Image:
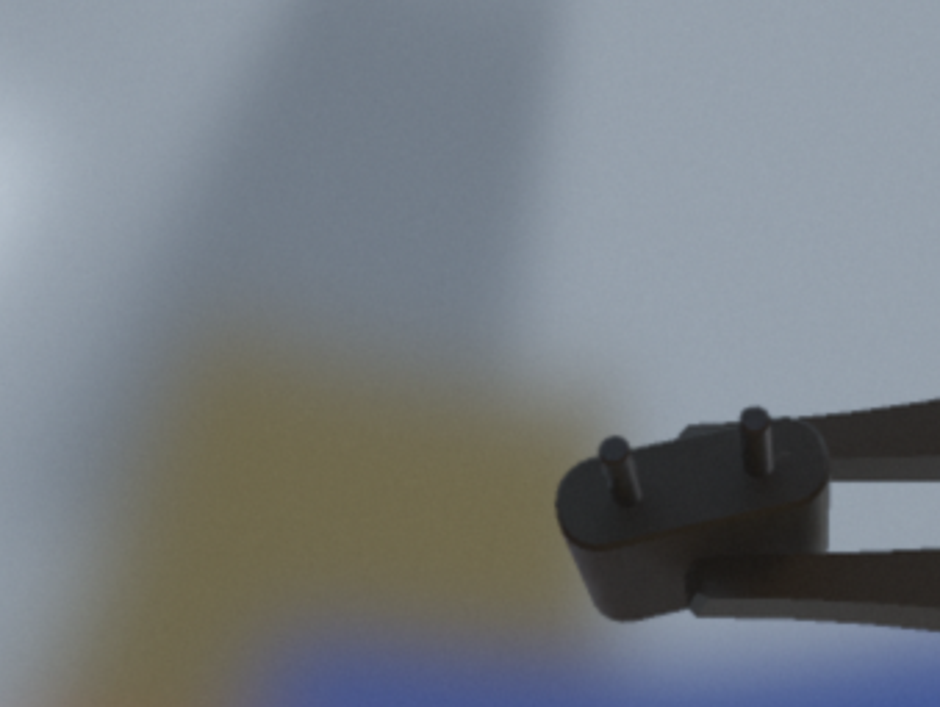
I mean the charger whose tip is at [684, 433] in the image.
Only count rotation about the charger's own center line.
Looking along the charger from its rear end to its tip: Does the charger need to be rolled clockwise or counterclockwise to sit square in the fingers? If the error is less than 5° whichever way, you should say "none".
none
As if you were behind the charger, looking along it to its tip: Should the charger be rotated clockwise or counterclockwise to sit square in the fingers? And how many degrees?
counterclockwise, 4°
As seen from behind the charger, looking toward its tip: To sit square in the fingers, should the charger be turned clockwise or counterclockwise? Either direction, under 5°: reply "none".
none
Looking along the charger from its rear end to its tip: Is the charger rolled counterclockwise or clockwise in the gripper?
clockwise
